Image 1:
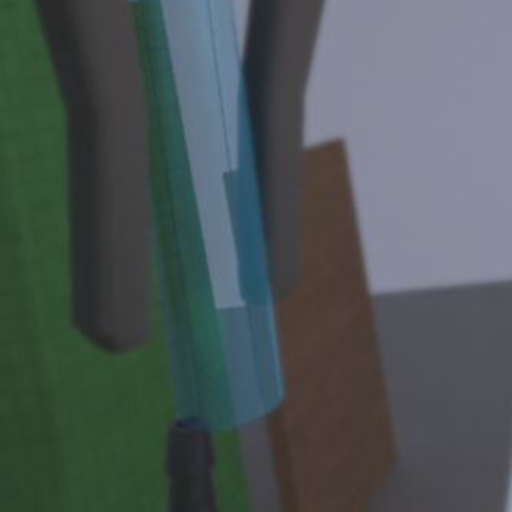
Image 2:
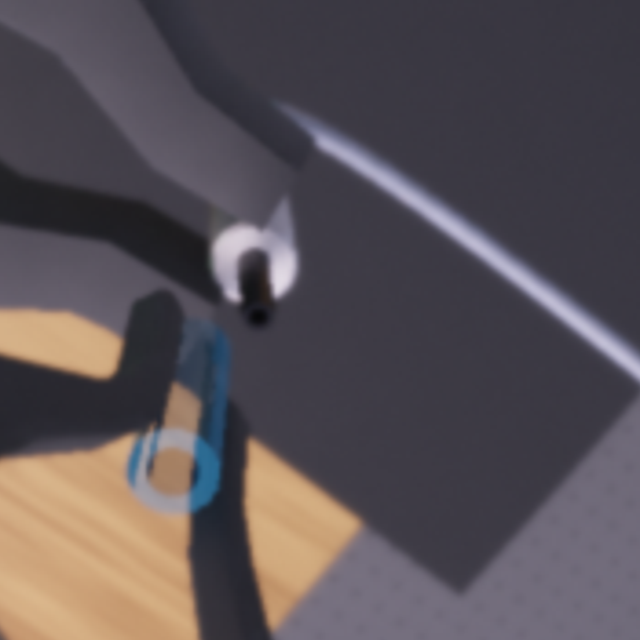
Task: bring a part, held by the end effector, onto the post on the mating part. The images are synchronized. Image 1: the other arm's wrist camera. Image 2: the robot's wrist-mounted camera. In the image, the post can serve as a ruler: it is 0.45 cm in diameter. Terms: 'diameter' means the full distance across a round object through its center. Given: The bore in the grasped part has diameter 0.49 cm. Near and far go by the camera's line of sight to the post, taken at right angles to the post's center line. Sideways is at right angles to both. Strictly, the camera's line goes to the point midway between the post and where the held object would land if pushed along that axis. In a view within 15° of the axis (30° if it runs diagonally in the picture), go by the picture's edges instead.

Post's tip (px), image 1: (188, 422)
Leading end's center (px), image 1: (231, 406)
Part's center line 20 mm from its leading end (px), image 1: (200, 180)
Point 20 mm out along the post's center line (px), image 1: (177, 208)
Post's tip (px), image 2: (258, 317)
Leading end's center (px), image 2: (192, 353)
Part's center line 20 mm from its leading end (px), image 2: (182, 414)
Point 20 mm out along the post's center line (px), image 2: (265, 390)
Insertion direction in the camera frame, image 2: [-0.02, -0.31, 0.95]
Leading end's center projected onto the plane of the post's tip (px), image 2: (193, 339)
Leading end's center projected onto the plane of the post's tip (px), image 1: (233, 450)
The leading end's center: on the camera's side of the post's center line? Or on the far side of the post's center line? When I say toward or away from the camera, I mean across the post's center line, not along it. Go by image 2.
Far side
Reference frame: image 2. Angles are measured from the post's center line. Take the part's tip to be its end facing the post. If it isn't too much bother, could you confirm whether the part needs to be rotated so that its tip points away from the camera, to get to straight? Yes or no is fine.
No
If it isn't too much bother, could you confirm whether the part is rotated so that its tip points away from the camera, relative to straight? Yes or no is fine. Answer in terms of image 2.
Yes
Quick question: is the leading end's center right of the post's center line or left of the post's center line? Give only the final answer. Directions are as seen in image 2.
Left
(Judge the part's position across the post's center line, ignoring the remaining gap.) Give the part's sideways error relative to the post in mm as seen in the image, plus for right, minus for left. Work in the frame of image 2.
-7.5 mm
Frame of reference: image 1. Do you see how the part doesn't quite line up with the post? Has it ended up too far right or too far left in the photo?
It's ended up too far right.
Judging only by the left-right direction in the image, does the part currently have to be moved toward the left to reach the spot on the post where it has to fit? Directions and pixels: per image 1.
Yes
